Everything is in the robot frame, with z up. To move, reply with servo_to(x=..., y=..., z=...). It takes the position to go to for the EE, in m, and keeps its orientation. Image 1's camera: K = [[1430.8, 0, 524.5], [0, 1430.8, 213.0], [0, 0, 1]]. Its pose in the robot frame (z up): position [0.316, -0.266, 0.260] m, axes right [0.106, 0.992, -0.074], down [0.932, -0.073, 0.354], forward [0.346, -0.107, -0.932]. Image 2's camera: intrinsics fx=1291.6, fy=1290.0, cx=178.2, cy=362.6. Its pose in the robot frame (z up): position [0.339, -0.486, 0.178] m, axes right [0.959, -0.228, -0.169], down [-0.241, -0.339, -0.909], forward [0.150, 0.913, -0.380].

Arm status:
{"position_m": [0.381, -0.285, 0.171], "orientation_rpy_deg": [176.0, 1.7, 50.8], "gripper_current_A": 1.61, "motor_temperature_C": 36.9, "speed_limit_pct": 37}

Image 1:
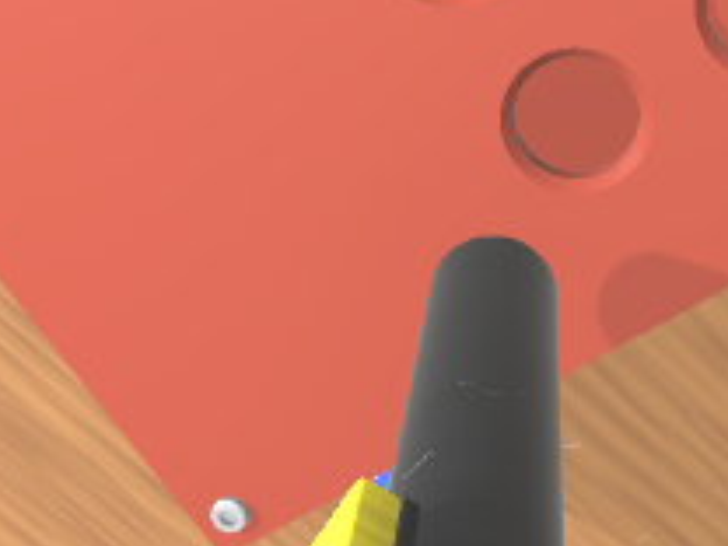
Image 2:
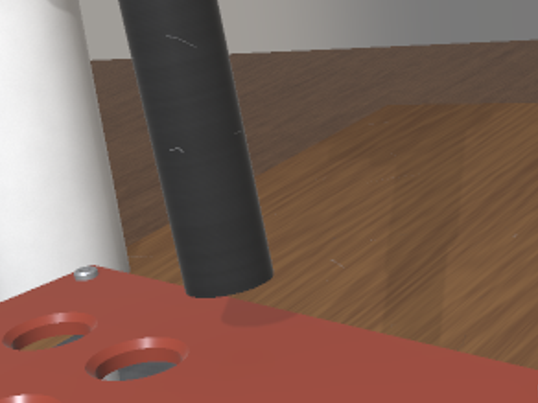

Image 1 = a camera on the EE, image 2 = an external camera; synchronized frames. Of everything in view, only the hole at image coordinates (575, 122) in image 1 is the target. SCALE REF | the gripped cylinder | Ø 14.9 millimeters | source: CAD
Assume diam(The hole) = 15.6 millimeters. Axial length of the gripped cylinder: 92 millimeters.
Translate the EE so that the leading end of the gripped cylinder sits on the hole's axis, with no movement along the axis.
servo_to(x=0.365, y=-0.274, z=0.171)

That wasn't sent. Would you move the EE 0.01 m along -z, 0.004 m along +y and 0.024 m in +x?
servo_to(x=0.405, y=-0.281, z=0.161)
